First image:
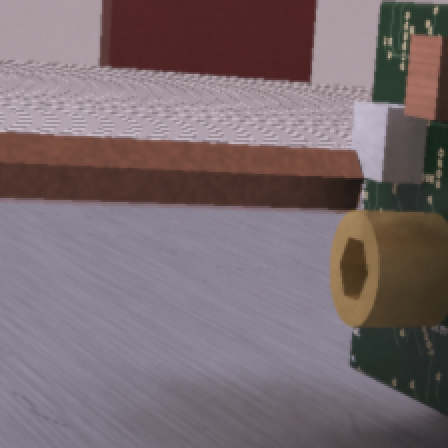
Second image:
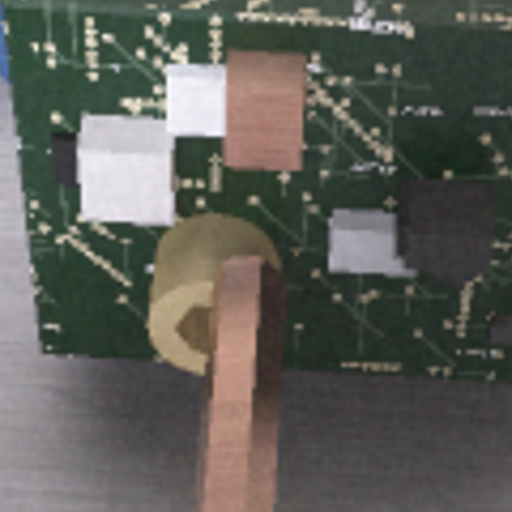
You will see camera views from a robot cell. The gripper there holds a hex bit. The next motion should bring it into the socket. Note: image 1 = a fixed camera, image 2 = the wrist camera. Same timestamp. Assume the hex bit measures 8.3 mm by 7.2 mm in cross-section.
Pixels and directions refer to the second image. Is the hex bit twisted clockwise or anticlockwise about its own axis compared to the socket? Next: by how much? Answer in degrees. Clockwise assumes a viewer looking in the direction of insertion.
13° anticlockwise

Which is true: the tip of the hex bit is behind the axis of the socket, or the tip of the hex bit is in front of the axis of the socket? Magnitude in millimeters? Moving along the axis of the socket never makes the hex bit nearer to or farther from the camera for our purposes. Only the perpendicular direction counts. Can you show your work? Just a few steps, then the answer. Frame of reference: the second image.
The second image: tip at [249, 279], socket at [211, 330]
The first image: tip at [351, 182], socket at [353, 268]
Let g be the gap along the axis, d the offset away from the second image's camera, and s the offset to the right in the second image
s ≈ 3.8 mm
In the second image it looks -5.7 mm out along the axis: 0.71 g + 0.71 d - 0.01 s = -5.7
In the first image it looks -10.4 mm across the axis (down is positive): 0.98 d + 0.2 s = -10.4
Solving: g = 3.4 mm, d = -11.4 mm
Answer: 11.4 mm in front

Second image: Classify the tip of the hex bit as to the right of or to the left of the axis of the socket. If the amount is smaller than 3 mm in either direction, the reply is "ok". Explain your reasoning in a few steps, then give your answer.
Tip at [249, 279], socket at [211, 330]
Gap along the axis ≈ 3.3 mm
Pushed straight in, it lands at [251, 258]
Its miss has a component of 34.2 px to the right
Scale that way ≈ 8.91 px/mm
Offset = 34.2 / 8.91 = 3.8 mm
Answer: right

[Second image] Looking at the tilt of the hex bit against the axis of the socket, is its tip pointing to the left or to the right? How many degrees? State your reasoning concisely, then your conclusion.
Tip at [249, 279]
20 mm back along its center line: [239, 418]
If it were straight, that would be at [239, 418]
The difference has a component of 0.0 px to the left
At about 9.71 px/mm, that's 0.0 / 9.71 = 0.0 mm
Its back end leans asin(0.0 / 20) = 0° that way
Answer: 0°

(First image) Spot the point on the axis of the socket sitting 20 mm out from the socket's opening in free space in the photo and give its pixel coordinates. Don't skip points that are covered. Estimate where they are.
[203, 265]

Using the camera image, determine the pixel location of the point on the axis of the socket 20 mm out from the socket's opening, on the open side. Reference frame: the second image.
[199, 463]

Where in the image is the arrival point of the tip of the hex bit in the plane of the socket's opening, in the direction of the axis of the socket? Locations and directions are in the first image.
[376, 183]
